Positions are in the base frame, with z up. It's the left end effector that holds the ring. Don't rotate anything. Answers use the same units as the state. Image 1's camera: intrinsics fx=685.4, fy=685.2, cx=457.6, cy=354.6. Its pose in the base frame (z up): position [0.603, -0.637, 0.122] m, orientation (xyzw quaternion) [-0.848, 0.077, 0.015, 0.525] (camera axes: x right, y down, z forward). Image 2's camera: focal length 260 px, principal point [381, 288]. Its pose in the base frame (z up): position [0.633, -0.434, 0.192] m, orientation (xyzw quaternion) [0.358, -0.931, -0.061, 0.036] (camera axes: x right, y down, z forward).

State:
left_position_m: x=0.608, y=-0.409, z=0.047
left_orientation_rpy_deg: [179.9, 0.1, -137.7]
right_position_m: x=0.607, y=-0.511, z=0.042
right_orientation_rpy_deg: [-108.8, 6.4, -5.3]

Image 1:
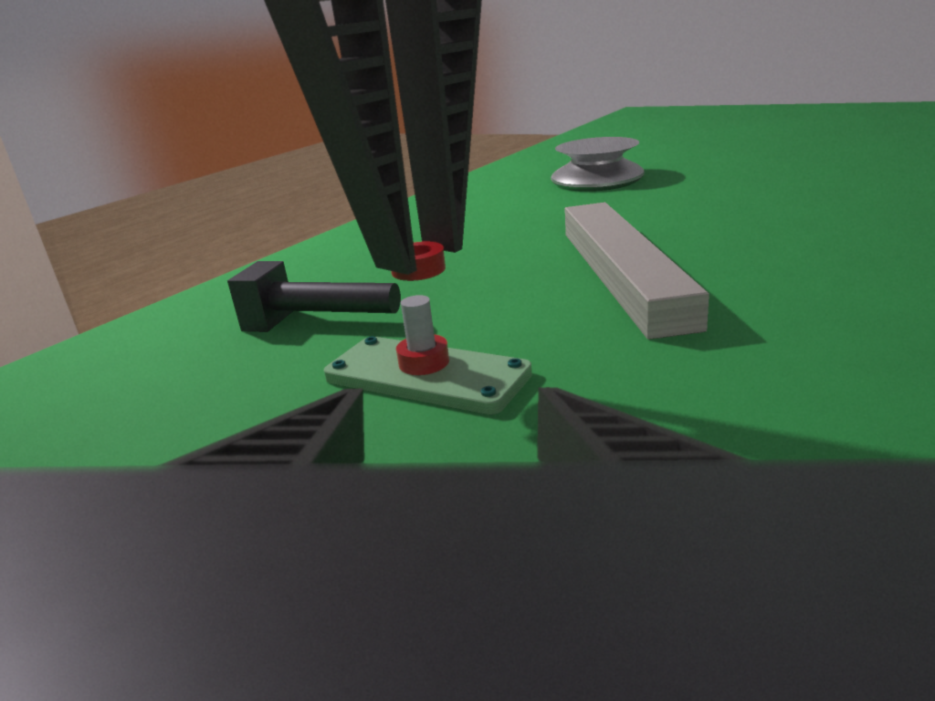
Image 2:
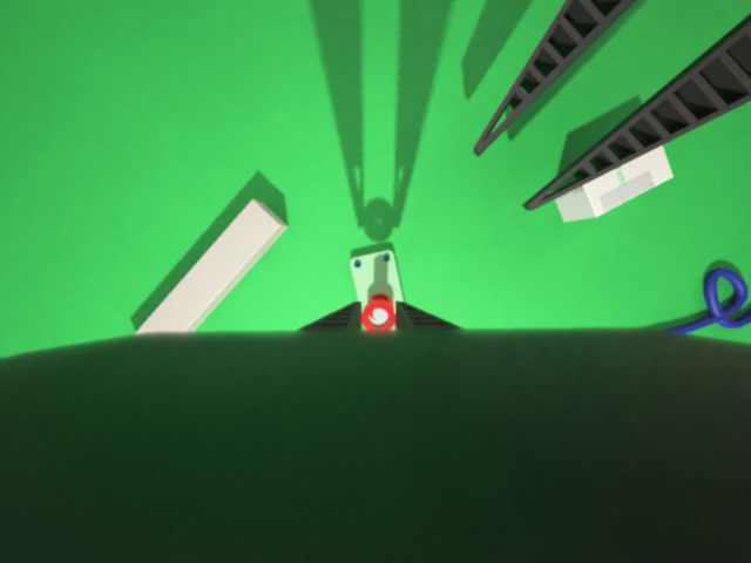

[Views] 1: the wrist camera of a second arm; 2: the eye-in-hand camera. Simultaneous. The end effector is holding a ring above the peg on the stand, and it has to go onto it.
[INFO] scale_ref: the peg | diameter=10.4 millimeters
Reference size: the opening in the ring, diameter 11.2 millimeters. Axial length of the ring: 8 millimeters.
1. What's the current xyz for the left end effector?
x=0.608, y=-0.409, z=0.047
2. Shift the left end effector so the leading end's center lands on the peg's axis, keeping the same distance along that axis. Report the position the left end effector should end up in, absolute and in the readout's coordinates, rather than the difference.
x=0.605, y=-0.409, z=0.047
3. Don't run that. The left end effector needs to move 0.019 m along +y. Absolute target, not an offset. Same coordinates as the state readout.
x=0.608, y=-0.390, z=0.047
